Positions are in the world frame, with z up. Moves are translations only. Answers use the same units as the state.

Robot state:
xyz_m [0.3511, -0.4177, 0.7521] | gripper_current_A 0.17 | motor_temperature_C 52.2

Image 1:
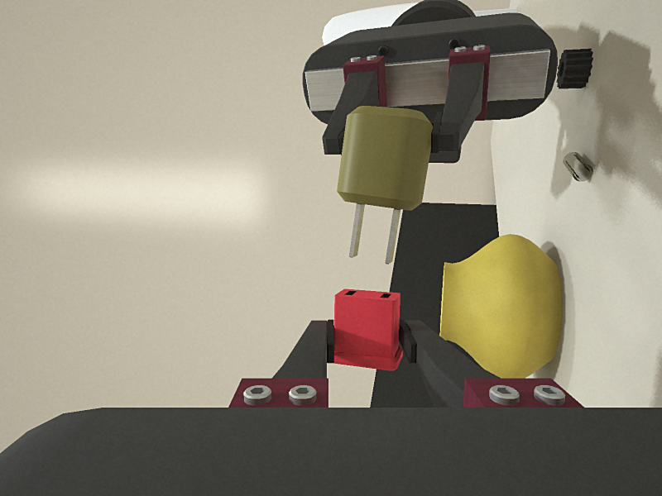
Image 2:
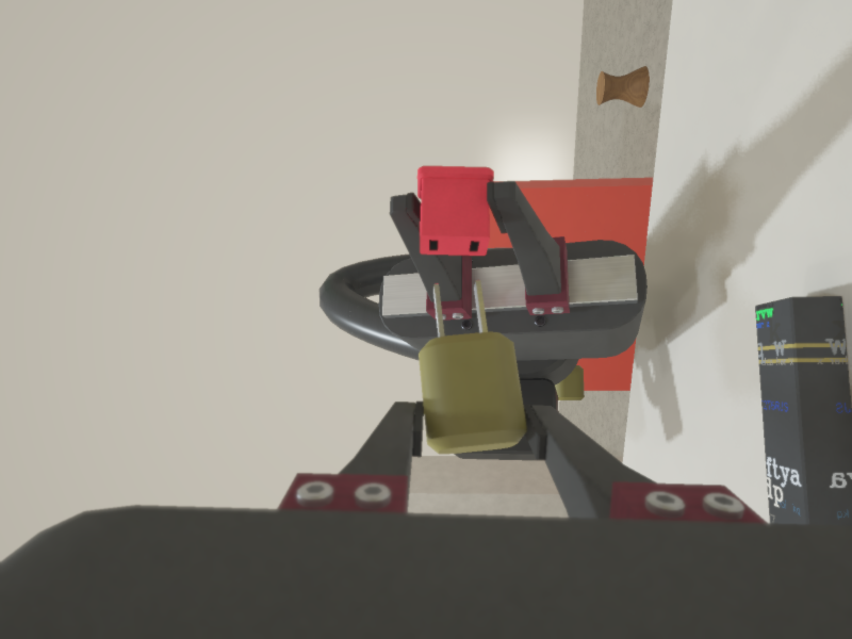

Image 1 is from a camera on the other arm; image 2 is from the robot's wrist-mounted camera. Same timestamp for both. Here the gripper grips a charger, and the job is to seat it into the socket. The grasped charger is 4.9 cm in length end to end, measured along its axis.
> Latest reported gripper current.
0.17 A
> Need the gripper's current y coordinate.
-0.4177
